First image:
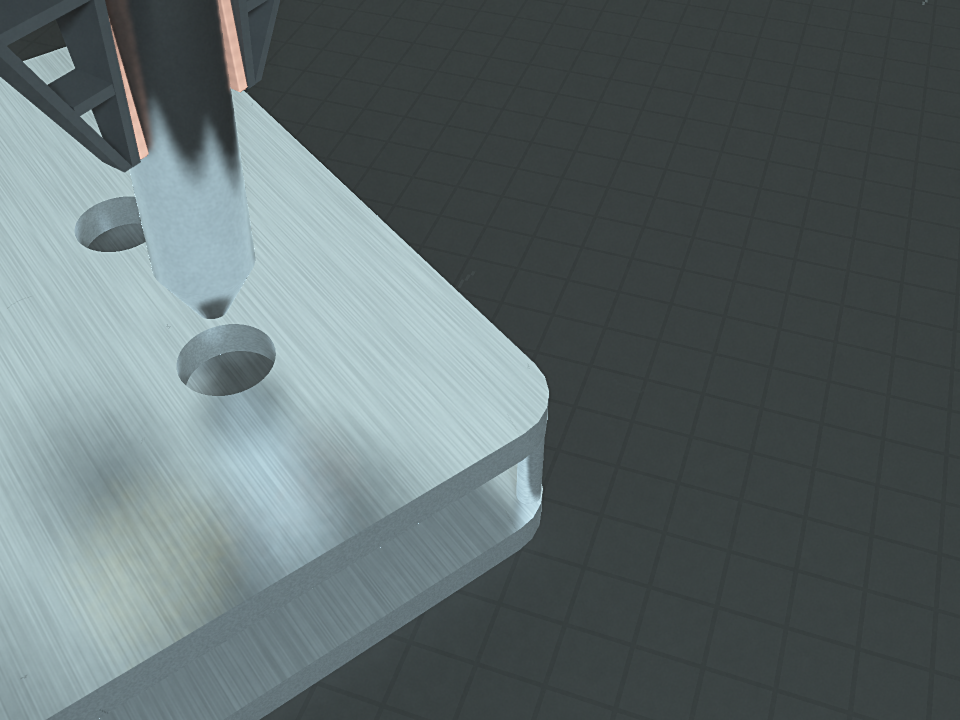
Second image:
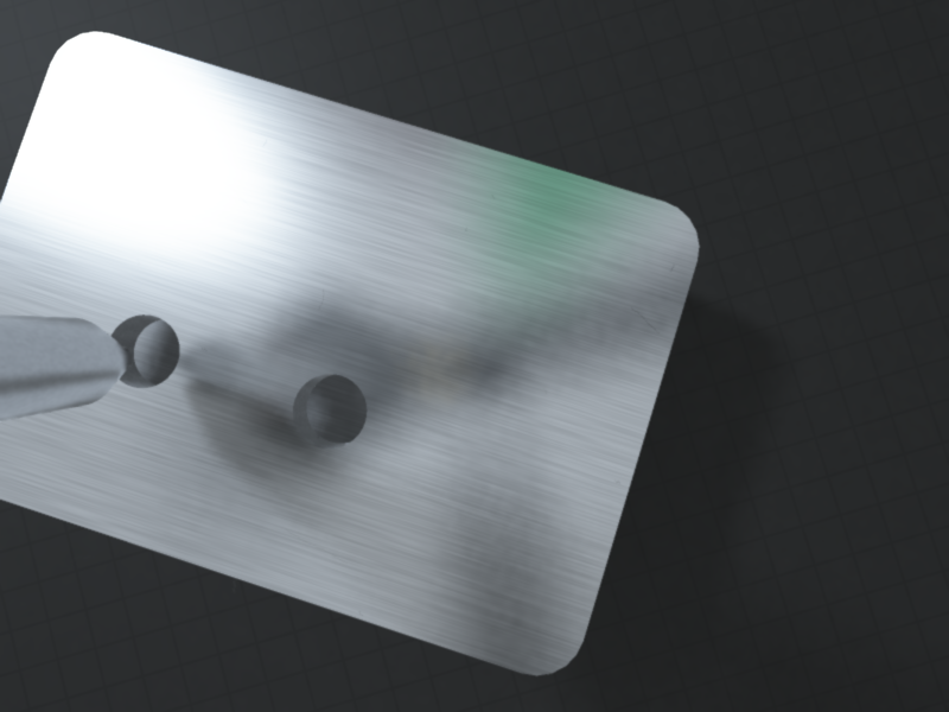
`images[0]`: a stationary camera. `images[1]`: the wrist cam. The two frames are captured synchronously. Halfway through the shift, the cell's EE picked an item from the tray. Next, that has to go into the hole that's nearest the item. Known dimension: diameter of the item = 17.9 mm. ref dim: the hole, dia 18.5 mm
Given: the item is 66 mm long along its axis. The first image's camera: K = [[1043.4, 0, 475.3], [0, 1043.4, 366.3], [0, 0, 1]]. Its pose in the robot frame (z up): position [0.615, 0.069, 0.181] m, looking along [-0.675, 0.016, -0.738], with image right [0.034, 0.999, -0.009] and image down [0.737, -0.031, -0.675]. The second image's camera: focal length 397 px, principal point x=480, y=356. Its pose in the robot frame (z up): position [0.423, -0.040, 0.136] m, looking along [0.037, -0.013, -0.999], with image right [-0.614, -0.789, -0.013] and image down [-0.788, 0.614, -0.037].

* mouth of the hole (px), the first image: x=226, y=358
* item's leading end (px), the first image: x=213, y=309
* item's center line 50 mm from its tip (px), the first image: x=164, y=52
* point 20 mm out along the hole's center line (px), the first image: x=205, y=280
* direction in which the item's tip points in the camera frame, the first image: [-0.02, 0.75, 0.67]
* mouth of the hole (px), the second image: x=143, y=351
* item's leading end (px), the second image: x=120, y=358
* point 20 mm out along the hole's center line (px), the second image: x=57, y=346
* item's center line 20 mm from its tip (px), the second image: x=20, y=366
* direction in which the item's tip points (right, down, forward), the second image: [-0.02, -0.06, 1.00]
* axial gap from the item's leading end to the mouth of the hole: 10 mm
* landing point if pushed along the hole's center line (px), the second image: x=155, y=359
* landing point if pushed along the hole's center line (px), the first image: x=222, y=345
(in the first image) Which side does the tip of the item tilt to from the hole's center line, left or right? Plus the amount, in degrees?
left, 4°
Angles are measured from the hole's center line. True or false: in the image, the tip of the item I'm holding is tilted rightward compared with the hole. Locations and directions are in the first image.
False
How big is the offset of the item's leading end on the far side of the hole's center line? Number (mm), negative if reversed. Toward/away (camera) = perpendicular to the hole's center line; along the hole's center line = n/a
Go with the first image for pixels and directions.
4
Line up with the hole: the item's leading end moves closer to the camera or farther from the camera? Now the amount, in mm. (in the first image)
closer, 4 mm
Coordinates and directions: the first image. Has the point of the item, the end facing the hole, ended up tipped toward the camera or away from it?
Toward the camera
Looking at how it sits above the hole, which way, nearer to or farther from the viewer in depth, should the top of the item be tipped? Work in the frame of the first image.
Toward the viewer
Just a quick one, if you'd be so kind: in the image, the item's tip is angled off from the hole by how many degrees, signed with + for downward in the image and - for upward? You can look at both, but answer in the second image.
-6°
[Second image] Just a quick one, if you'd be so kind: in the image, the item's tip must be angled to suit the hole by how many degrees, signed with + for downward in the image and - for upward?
+6°
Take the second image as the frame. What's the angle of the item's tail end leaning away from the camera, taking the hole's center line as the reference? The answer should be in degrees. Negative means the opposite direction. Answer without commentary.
-2
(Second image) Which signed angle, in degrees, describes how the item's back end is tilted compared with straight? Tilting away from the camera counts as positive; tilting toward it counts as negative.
-2°
